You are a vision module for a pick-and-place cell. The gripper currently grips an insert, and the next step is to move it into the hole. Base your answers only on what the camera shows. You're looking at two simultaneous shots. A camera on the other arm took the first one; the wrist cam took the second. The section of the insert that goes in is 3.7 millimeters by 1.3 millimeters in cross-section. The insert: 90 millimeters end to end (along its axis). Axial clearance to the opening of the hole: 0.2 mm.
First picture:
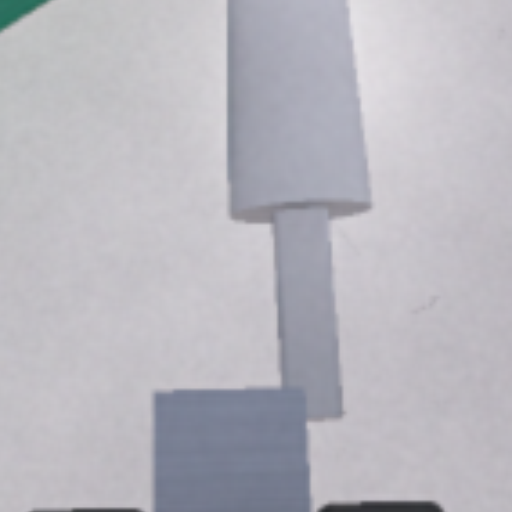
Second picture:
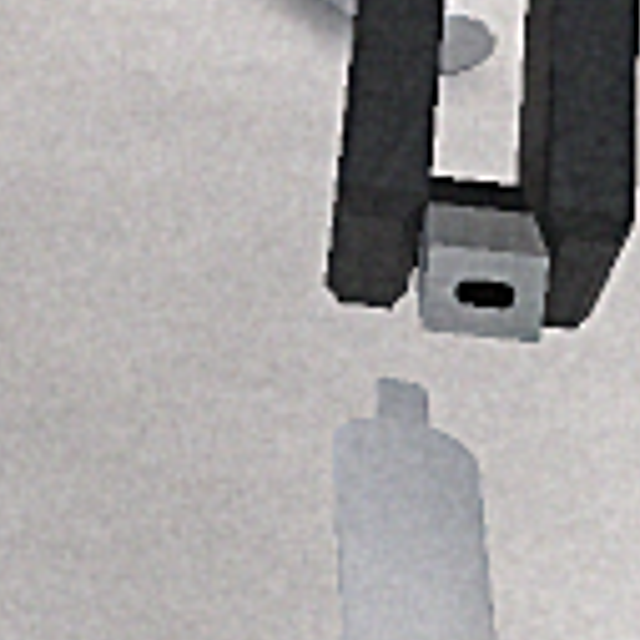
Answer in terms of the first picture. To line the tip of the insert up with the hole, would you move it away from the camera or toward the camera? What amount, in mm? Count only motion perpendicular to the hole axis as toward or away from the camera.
7.2 mm toward
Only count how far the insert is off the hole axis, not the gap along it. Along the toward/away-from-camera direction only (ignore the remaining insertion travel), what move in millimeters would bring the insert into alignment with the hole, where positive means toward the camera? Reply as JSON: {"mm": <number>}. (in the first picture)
{"mm": 7.2}
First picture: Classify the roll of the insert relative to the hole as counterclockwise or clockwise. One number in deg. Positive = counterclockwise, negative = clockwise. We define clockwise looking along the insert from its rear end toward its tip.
-7
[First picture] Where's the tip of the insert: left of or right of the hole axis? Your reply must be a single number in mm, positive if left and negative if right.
-4.8
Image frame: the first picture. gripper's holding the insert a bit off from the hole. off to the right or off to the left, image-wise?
to the right
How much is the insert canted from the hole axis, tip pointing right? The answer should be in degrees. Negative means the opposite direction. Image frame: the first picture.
0
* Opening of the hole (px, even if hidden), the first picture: (229, 400)
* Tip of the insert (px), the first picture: (313, 419)
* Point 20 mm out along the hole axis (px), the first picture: (220, 66)
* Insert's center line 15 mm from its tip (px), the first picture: (297, 177)
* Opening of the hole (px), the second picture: (485, 293)
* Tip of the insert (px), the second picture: (401, 389)
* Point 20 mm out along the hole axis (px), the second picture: (504, 380)
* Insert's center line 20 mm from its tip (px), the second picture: (408, 498)
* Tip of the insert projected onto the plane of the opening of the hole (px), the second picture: (401, 388)
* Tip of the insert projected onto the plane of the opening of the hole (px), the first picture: (313, 422)
